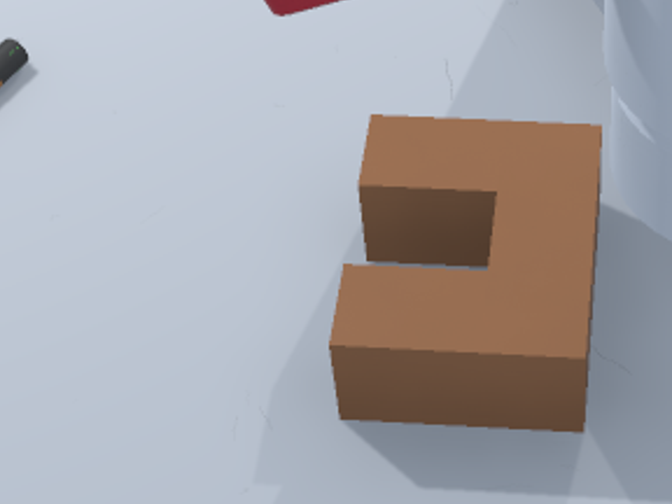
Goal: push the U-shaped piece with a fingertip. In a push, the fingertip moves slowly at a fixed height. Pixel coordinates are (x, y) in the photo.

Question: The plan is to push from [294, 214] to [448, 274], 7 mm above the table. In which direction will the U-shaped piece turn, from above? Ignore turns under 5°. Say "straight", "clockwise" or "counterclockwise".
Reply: straight
